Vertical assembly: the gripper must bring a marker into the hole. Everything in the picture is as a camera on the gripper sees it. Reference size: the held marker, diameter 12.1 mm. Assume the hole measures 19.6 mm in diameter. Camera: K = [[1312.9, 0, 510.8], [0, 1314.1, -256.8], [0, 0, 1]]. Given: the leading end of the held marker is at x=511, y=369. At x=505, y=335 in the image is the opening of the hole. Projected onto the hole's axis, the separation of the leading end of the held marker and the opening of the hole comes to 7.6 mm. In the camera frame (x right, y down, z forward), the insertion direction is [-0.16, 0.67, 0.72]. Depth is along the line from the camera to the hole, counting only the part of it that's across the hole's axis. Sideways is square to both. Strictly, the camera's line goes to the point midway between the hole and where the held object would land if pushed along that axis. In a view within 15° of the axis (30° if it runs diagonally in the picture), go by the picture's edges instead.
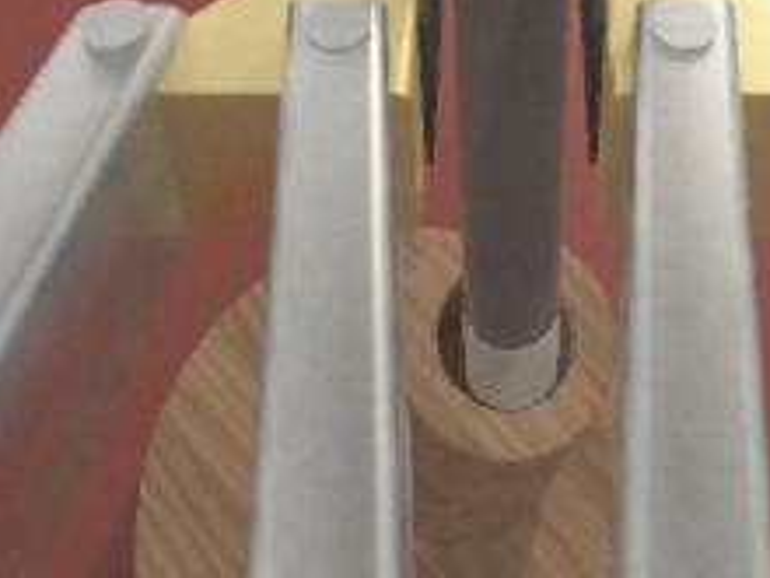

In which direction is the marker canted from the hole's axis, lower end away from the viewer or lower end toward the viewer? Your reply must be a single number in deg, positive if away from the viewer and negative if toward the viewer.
-7
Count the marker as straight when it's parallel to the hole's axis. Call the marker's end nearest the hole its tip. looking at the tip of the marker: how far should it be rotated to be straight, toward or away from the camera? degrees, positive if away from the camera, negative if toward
+7°
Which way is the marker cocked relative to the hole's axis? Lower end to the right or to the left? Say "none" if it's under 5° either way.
Right
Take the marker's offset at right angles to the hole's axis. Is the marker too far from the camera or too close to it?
Too close to the camera, by 6 mm.
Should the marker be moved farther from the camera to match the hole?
Yes
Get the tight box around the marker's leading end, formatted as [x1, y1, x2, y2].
[473, 333, 548, 406]
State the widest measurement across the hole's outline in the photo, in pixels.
146 px
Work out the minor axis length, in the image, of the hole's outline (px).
135 px
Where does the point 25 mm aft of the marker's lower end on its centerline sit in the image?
x=511, y=256
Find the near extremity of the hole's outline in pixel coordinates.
x=475, y=401
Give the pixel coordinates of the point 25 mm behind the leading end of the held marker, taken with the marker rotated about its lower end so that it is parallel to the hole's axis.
x=544, y=299
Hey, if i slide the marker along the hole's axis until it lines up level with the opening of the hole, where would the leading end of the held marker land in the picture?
x=502, y=387
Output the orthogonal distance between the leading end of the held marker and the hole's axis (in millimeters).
7 mm
